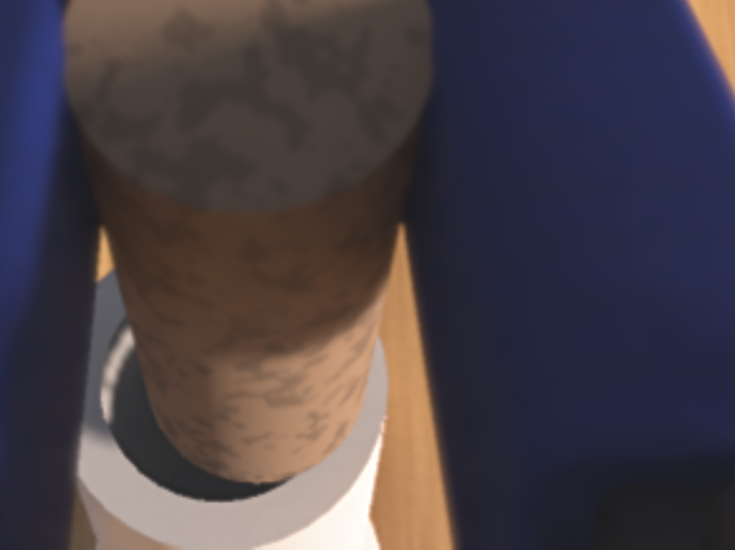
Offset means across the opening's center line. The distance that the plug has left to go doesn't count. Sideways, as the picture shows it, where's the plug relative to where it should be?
Too far right
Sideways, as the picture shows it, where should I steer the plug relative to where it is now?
Further left
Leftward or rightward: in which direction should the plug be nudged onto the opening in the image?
Leftward
